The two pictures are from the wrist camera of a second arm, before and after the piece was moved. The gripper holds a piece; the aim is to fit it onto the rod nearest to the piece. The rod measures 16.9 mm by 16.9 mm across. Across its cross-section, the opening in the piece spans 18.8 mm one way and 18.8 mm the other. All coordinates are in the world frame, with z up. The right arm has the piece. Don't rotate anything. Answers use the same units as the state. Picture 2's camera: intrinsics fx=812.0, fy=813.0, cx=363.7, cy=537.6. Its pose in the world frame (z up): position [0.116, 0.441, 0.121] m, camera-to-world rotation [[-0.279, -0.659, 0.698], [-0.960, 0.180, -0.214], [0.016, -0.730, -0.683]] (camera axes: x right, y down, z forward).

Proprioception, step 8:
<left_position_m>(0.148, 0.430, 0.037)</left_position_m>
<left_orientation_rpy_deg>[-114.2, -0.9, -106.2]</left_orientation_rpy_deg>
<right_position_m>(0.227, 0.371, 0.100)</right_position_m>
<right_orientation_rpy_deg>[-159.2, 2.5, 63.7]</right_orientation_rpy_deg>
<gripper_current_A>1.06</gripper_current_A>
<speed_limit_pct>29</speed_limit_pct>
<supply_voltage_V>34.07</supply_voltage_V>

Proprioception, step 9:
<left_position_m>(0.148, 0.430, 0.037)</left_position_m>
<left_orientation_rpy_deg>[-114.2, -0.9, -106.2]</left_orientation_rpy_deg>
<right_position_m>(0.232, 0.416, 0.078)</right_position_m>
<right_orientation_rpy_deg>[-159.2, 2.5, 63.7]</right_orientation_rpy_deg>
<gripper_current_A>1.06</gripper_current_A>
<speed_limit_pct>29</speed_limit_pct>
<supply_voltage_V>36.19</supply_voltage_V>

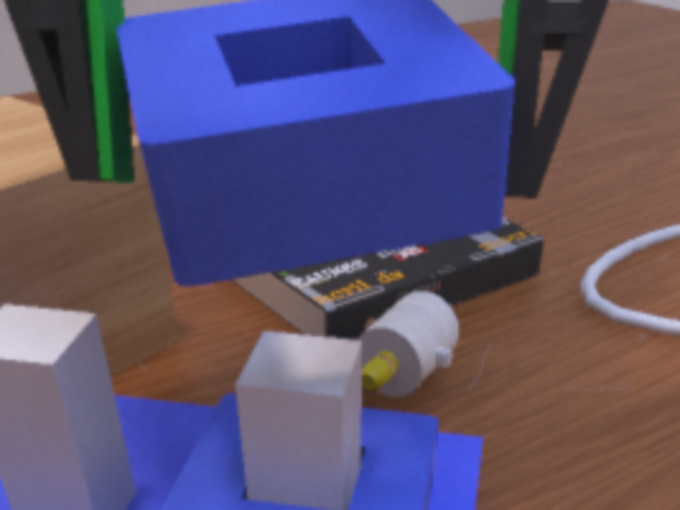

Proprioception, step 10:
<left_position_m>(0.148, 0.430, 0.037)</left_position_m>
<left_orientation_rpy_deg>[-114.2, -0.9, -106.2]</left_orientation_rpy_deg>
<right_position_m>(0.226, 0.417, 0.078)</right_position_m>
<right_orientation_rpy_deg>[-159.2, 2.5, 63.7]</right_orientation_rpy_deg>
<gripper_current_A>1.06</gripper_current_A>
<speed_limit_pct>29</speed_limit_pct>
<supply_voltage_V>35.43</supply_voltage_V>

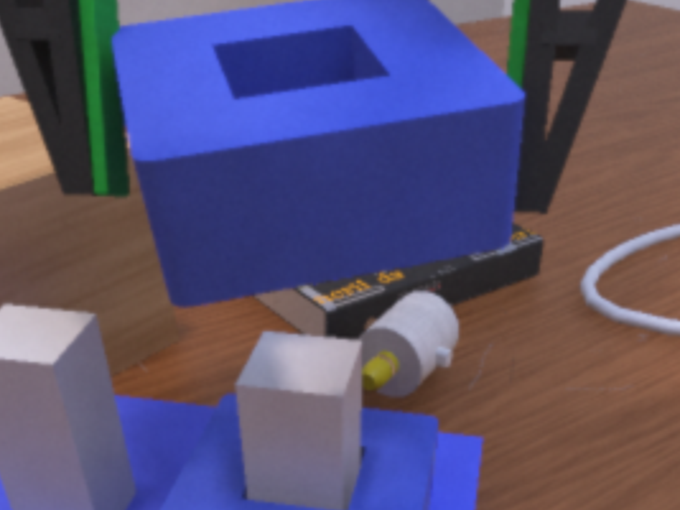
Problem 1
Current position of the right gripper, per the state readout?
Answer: (0.226, 0.417, 0.078)

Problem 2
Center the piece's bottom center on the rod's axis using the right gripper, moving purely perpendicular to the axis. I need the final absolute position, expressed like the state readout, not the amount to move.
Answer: (0.226, 0.419, 0.078)
